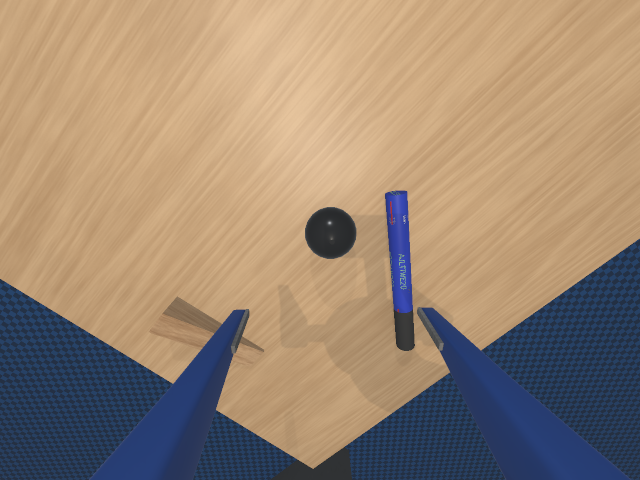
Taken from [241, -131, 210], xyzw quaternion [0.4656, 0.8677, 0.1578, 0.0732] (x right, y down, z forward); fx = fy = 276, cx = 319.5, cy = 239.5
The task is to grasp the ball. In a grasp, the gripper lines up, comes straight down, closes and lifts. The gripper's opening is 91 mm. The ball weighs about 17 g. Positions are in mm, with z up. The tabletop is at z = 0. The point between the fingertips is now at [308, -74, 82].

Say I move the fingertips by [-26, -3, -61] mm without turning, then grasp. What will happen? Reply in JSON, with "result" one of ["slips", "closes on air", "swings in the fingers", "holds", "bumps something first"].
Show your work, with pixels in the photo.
Open fingertips: [281, 234] and [407, 233]
Their height above the table: 22 mm
Way in: clear.
The fingers overlap it by 16 mm from their tips.
Width at the pads: 36 mm
Once gripped, the pads press on it about 10° from head-on.
Weight: about 17 g
Center of mass: [330, 233], 1 mm horizontally from the middle of where it's gripped
The pads can hold that.
Answer: {"result": "holds"}

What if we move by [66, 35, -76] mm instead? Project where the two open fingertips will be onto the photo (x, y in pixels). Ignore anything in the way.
[267, 332] and [369, 331]

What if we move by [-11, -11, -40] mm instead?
[256, 256] and [393, 255]
